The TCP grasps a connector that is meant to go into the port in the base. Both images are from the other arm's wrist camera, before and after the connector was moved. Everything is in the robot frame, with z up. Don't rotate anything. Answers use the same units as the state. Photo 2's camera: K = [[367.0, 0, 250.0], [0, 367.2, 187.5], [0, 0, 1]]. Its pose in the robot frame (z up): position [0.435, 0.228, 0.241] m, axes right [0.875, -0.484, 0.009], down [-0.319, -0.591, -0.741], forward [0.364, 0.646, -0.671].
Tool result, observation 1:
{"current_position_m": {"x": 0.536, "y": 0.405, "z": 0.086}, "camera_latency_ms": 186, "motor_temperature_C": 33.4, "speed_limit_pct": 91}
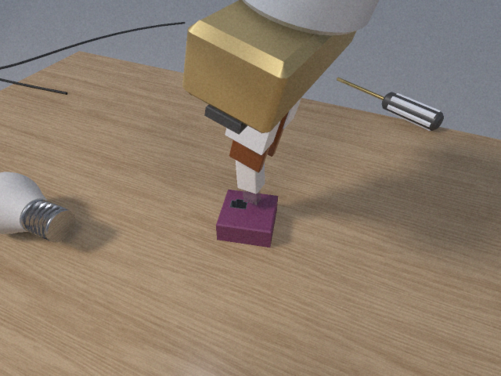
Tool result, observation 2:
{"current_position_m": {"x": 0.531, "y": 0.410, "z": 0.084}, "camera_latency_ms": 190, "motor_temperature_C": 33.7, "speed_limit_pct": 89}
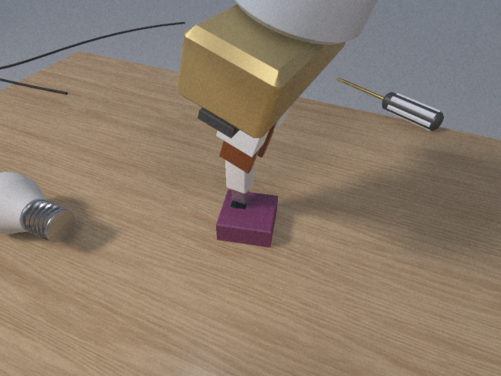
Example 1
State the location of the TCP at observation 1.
{"x": 0.536, "y": 0.405, "z": 0.086}

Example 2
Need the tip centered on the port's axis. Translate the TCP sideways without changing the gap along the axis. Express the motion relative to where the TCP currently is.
{"x": -0.002, "y": 0.000, "z": 0.000}
